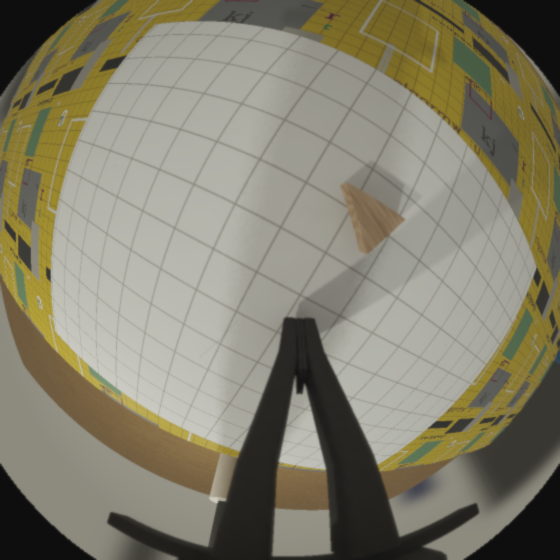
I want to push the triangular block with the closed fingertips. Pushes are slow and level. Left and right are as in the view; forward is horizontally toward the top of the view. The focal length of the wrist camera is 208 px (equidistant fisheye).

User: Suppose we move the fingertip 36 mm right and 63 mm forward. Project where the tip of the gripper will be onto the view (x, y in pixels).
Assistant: (363, 231)

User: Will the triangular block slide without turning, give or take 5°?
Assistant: No.
